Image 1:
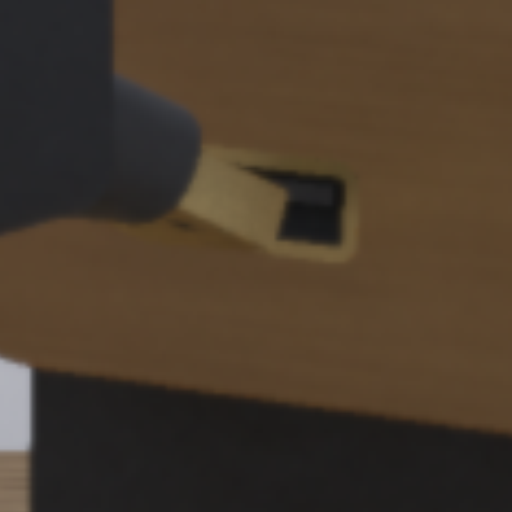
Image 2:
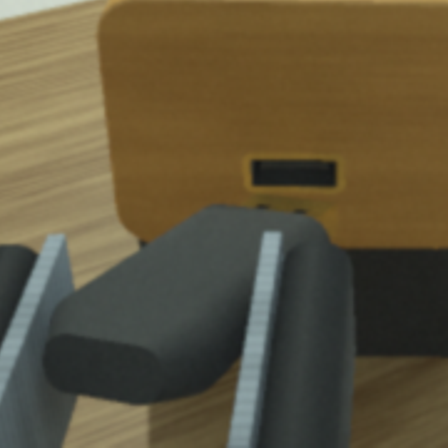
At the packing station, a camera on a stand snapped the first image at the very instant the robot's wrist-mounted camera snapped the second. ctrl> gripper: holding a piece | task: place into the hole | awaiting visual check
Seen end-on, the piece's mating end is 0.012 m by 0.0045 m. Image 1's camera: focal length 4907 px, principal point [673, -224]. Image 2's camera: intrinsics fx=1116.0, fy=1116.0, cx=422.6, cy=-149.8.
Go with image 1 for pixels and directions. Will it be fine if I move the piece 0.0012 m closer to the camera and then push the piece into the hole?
Not yet. That move goes the wrong way. Swing the piece's rear end 29° down in the image and 6° closer to the camera, pivoting on its leading end. Shift the piece 0.0012 m farther from the camera. Then guide it straight in.
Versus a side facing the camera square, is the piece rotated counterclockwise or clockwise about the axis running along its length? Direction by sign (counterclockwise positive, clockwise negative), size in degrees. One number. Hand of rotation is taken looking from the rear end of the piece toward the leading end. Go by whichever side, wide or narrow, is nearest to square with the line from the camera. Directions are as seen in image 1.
+15
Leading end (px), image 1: [218, 217]
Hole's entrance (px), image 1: [266, 203]
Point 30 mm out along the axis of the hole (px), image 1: [42, 271]
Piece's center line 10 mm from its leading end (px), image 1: [122, 171]
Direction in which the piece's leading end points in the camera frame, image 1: [0.58, 0.37, 0.72]
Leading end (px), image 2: [296, 214]
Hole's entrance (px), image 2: [294, 173]
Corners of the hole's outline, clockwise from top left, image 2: [250, 158], [337, 159], [337, 187], [251, 186]
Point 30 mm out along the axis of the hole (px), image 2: [269, 341]
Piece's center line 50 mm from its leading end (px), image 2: [105, 366]
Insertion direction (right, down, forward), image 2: [-0.01, -0.41, 0.91]
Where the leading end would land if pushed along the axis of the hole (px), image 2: [302, 170]
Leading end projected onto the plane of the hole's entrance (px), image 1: [280, 198]
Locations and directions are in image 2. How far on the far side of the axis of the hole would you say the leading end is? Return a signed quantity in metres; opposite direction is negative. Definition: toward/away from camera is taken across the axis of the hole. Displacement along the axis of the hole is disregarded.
-0.0006
